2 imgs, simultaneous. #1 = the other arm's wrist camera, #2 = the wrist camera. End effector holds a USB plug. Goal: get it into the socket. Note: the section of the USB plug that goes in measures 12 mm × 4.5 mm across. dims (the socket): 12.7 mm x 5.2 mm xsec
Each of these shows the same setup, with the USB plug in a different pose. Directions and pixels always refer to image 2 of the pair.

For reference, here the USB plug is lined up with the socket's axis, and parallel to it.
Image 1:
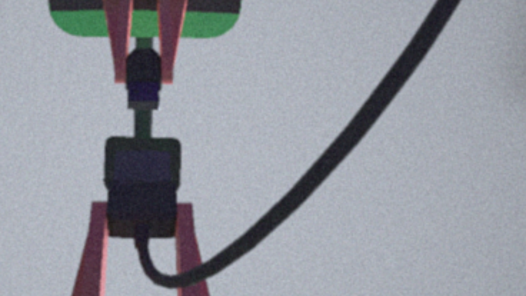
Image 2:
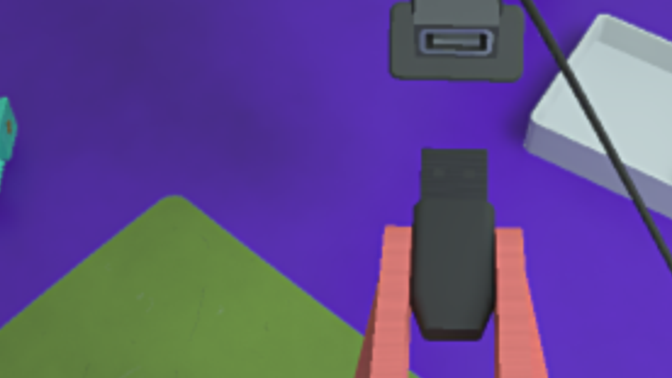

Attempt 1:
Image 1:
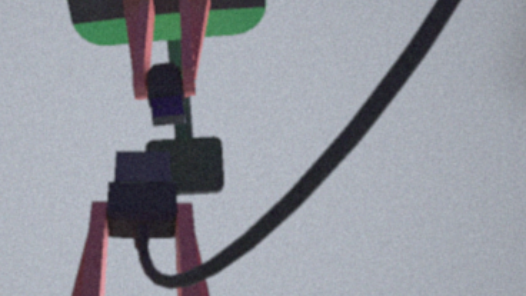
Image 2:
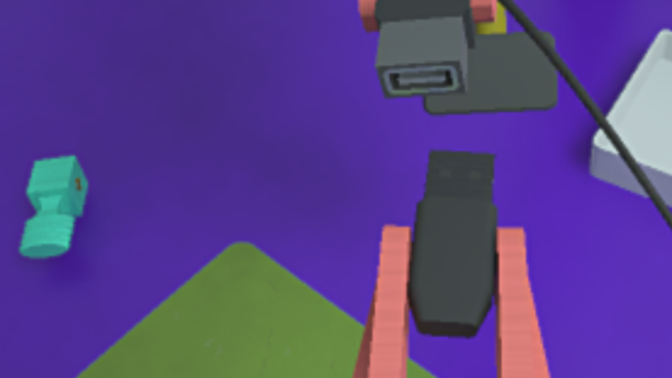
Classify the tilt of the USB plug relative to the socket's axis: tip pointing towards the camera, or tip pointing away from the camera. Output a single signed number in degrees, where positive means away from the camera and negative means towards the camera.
2

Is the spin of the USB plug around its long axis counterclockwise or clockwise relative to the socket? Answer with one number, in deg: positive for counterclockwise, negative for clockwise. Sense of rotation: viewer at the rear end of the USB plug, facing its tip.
-8

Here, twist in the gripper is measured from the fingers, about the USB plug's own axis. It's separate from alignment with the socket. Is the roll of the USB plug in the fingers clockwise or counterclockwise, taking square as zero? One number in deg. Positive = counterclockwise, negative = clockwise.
0

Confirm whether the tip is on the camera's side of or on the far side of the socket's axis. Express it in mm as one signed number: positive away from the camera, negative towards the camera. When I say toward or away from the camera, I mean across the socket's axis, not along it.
-2.4
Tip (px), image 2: (462,158)
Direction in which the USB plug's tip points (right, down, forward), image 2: [0.07, -0.79, 0.61]

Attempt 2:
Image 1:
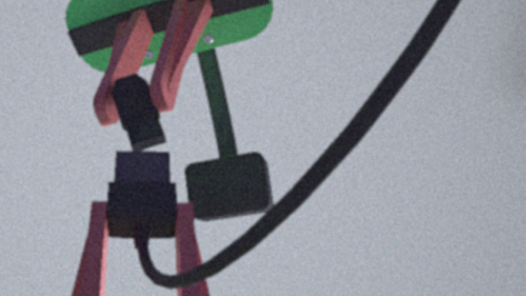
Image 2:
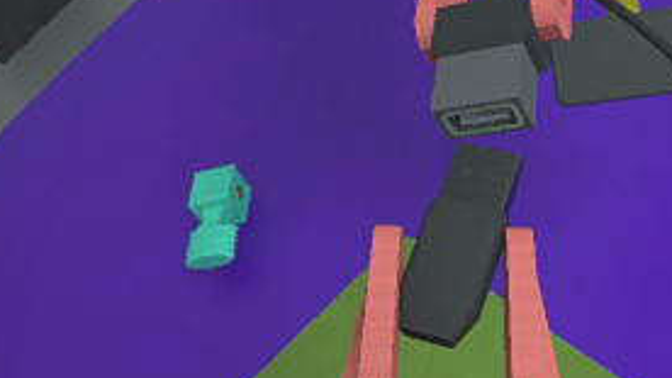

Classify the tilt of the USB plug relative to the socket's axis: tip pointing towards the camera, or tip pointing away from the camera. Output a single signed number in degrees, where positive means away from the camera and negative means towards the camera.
-6

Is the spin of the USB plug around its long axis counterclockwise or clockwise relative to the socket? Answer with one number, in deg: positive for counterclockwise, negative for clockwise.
-12

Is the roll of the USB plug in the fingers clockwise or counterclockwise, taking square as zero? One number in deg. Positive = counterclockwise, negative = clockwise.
12

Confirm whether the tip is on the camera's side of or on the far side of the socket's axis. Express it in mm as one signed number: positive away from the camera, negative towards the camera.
0.1
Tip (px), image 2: (491,154)
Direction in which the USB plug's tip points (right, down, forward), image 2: [0.32, -0.86, 0.40]

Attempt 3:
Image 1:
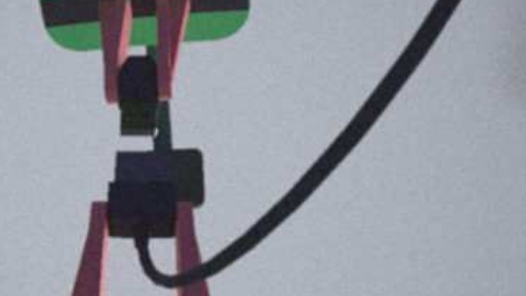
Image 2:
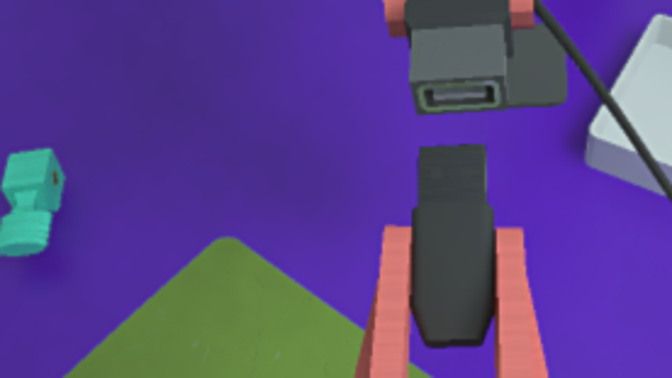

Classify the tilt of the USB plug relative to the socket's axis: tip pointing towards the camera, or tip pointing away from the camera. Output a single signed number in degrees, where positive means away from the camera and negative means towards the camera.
-8

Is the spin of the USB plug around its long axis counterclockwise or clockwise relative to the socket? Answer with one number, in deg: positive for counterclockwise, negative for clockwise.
-1

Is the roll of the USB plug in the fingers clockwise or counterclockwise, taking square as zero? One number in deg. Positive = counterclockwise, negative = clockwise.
6

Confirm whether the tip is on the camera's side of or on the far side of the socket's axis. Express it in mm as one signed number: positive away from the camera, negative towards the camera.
5.1
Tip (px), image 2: (452,150)
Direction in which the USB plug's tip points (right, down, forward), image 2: [0.00, -0.90, 0.43]

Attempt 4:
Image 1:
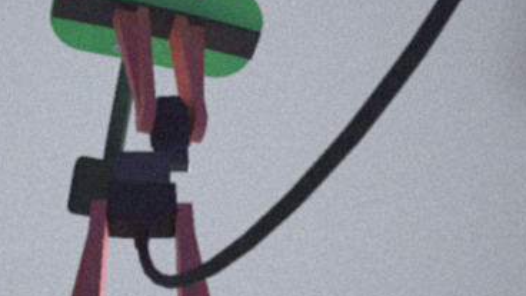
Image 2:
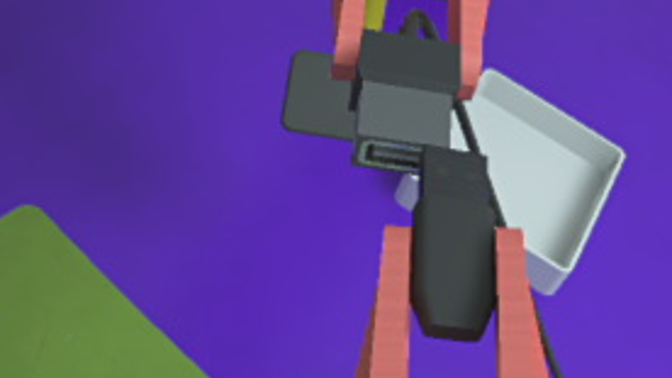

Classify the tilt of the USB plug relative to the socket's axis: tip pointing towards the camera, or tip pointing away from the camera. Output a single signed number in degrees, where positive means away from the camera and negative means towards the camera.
0

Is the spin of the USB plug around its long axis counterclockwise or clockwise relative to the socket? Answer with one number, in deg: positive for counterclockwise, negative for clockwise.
-3

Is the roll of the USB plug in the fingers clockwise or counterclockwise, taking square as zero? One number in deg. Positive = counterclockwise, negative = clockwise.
-16

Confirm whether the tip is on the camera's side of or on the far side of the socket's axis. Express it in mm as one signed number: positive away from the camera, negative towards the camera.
-1.2
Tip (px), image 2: (453,155)
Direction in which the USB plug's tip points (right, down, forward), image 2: [0.00, -0.82, 0.57]
